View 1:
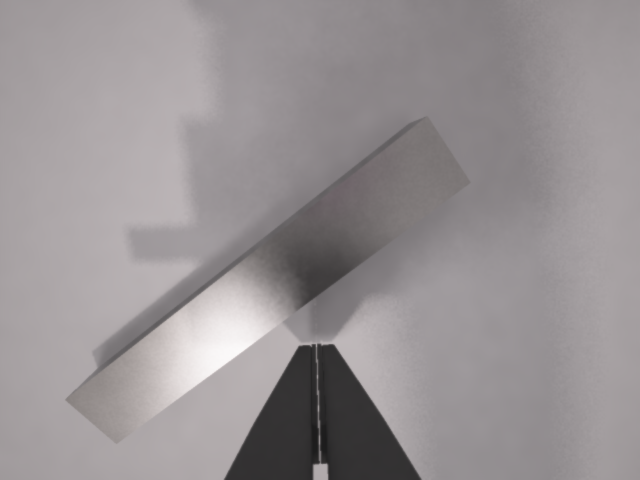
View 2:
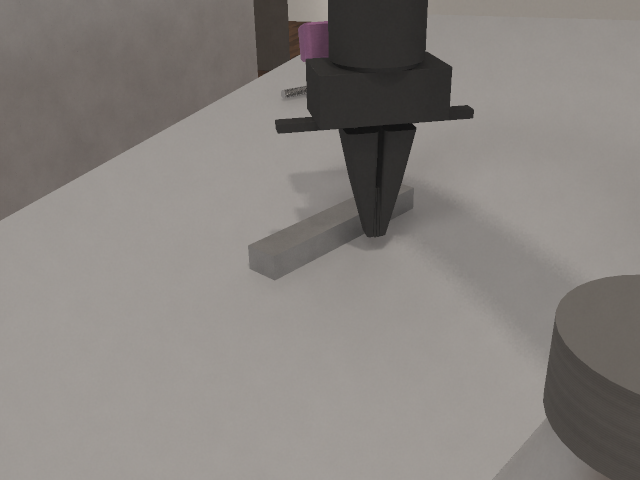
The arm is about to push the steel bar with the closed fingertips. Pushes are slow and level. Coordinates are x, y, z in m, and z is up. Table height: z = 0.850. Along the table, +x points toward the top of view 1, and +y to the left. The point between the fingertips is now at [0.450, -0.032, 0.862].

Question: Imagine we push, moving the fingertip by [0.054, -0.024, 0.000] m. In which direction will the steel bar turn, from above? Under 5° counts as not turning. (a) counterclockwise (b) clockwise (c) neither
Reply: a
